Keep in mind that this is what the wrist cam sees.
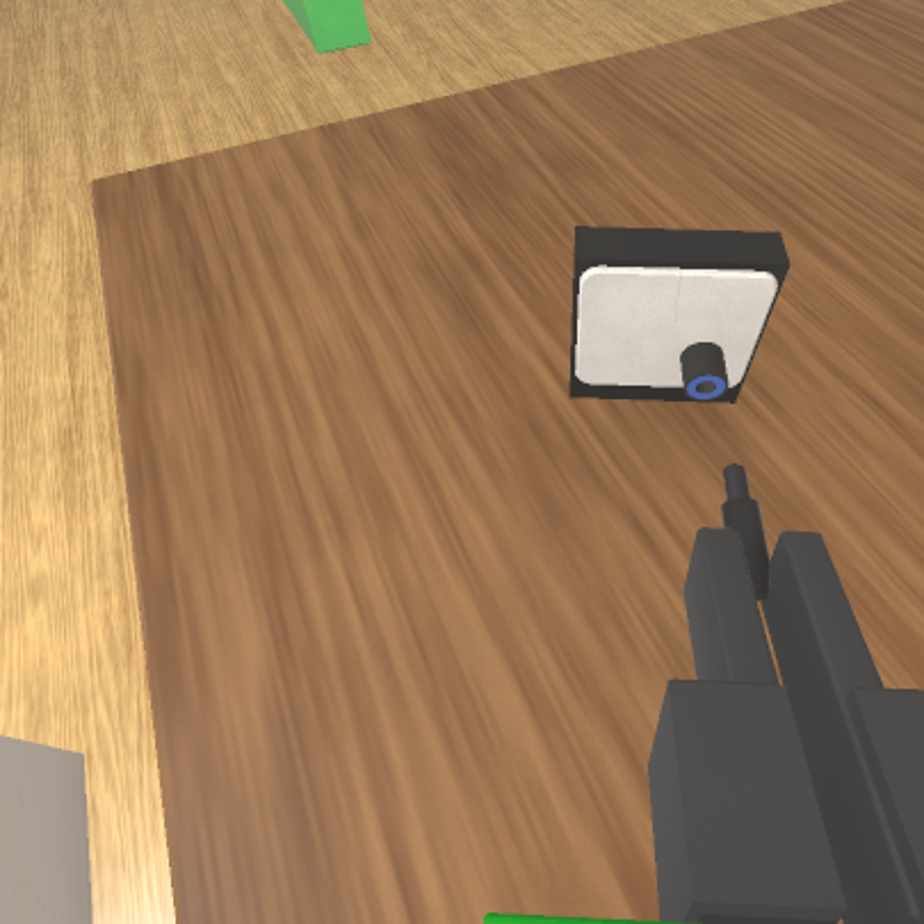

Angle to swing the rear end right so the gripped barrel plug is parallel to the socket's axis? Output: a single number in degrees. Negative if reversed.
0
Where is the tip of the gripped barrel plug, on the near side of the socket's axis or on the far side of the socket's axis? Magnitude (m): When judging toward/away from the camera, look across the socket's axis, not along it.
near side, 0.0025 m
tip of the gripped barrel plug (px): [733, 467]
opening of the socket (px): [706, 387]
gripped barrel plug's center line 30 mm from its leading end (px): [752, 583]
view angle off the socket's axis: 52°
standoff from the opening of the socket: 0.0288 m
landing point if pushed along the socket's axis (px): [719, 380]
